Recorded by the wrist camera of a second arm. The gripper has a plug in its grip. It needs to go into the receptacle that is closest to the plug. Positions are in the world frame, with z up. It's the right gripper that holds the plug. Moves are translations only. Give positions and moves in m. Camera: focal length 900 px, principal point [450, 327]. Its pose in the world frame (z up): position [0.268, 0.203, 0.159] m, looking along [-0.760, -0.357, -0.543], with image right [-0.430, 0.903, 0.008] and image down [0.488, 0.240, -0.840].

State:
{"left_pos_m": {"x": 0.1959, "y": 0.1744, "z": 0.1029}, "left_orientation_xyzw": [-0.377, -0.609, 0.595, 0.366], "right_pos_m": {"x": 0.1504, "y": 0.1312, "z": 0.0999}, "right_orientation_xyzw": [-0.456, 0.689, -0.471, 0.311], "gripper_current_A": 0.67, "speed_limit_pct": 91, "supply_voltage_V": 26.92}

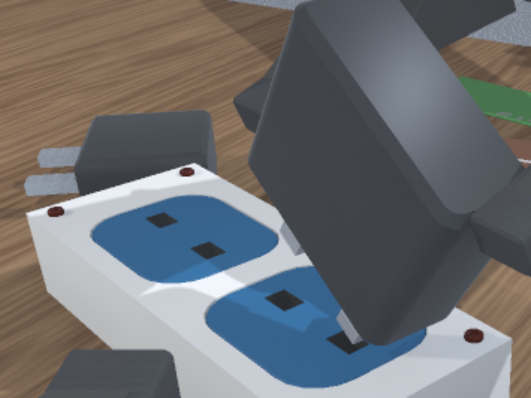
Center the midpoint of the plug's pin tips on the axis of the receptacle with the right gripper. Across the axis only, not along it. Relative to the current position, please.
{"x": -0.0015, "y": -0.0039, "z": 0.0000}
